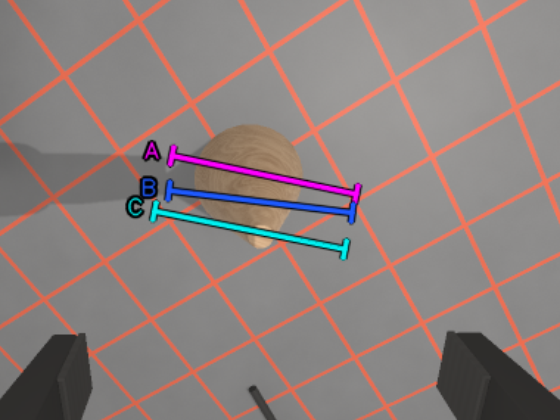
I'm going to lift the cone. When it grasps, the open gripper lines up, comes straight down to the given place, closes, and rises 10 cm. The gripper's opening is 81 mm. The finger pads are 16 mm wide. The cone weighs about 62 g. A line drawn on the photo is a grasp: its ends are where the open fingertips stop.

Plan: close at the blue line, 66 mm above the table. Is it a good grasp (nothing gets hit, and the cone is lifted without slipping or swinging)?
Yes.
